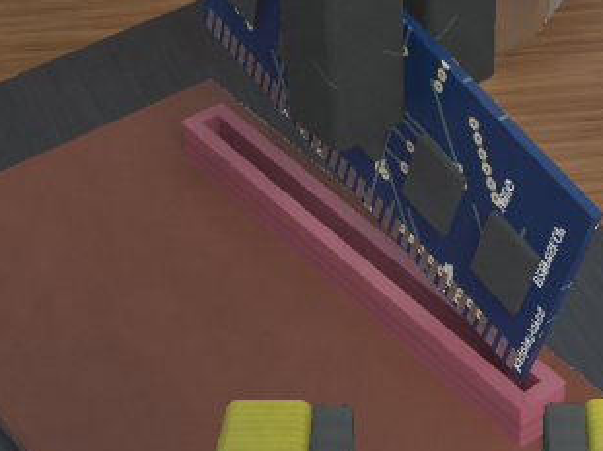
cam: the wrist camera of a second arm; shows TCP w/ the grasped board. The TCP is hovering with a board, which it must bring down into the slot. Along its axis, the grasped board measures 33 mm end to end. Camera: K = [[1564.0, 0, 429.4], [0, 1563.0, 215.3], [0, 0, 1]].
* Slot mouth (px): [355, 239]
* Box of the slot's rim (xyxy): [202, 115, 539, 390]
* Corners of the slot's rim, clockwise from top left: [202, 123], [218, 115], [539, 379], [522, 390]
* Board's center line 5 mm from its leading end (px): [360, 162]
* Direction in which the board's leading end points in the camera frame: [-0.21, 0.63, 0.74]
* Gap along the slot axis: 0.96 cm
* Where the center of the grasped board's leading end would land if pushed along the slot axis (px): [356, 239]
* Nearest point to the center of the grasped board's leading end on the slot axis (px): [352, 186]
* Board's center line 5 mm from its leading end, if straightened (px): [352, 158]

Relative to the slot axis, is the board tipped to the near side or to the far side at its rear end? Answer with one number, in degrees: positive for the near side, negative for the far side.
10.2

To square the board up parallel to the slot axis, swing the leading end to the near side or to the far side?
Near side

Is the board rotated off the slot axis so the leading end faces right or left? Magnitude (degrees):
Left, 11.9°

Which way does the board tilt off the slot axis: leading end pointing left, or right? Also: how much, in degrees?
Left, 11.9°

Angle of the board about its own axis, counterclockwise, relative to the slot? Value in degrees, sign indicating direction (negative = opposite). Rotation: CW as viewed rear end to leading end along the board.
0.4
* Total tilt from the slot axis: 15.6°
